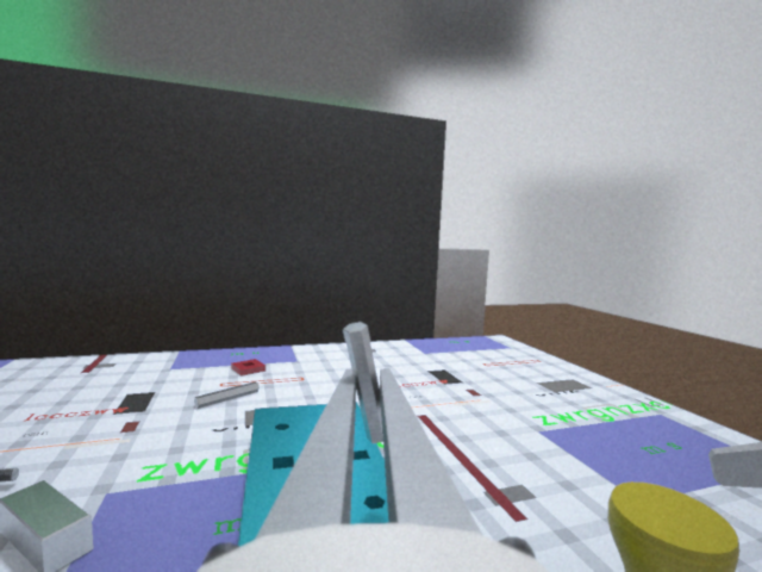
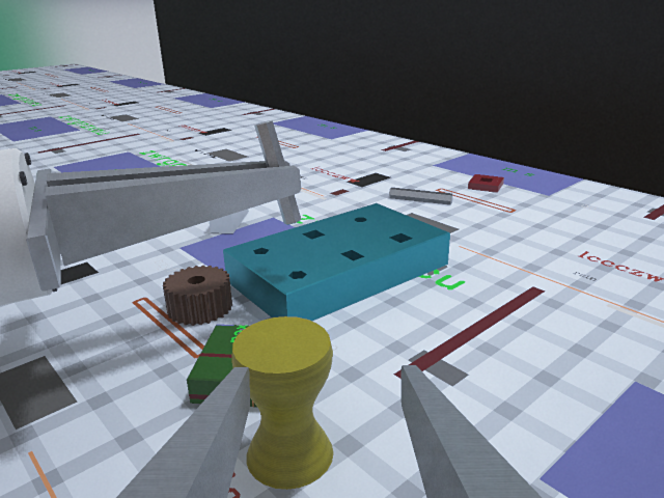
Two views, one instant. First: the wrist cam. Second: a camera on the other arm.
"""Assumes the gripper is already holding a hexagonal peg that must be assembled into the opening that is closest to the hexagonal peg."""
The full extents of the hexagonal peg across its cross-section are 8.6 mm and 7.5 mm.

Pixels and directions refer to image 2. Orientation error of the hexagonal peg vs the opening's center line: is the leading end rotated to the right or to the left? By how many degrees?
13 degrees right
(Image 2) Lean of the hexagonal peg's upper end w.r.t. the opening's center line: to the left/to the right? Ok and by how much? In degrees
13 degrees left
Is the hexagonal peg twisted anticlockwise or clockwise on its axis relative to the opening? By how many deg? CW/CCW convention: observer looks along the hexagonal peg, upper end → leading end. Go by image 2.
13 degrees clockwise
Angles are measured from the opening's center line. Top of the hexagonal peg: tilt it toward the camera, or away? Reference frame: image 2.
Toward
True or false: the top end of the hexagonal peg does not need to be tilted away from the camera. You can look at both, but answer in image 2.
True
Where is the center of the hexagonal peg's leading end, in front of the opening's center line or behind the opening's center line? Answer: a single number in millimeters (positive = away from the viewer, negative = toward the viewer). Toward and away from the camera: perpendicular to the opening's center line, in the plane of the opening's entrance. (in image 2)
-1
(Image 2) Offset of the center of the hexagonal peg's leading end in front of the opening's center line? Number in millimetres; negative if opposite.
1
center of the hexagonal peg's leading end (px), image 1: (377, 436)
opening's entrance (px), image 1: (374, 502)
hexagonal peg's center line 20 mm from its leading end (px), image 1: (368, 392)
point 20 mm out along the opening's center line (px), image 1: (376, 455)
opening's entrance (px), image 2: (297, 274)
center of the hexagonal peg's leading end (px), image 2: (292, 221)
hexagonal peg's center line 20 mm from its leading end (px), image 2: (280, 180)
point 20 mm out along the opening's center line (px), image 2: (295, 237)
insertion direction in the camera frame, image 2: [0.02, 0.90, 0.43]
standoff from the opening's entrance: 28 mm
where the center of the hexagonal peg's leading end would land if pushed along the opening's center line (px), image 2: (295, 275)
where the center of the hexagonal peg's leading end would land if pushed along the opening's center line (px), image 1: (375, 503)
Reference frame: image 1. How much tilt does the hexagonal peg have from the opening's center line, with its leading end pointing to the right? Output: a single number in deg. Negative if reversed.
12
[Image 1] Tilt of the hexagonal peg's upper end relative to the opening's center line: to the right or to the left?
left
